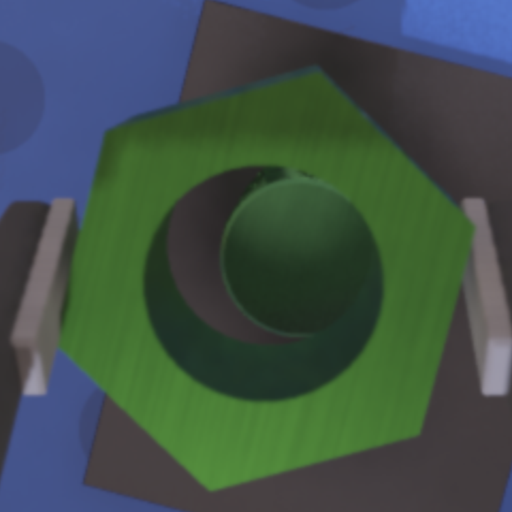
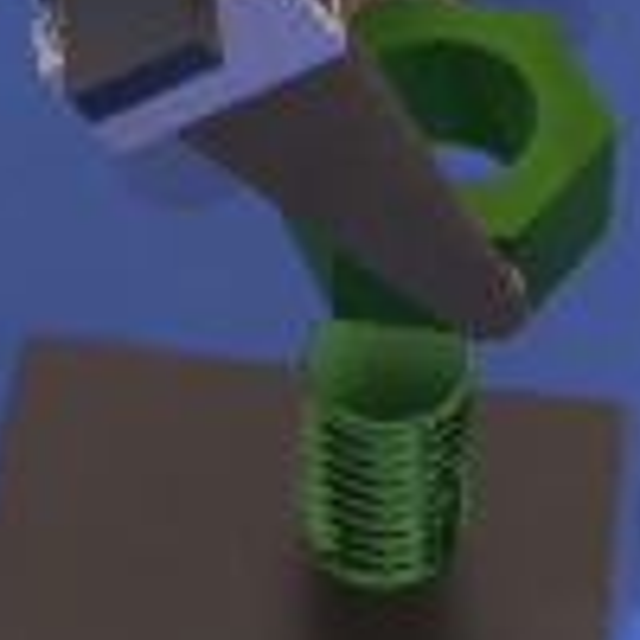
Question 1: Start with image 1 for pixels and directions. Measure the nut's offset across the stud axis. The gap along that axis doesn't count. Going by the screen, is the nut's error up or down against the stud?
The error is up on the screen.

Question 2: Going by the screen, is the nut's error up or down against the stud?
The error is up on the screen.

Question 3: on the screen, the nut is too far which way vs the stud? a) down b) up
b

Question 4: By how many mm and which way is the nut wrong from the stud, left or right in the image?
2.7 mm left

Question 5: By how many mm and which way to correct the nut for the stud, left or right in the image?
2.7 mm right

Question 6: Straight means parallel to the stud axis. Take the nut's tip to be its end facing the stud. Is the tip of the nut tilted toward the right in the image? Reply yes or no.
no

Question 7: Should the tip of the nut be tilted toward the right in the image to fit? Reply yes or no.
yes

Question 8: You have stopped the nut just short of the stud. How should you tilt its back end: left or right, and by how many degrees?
Left, 2°
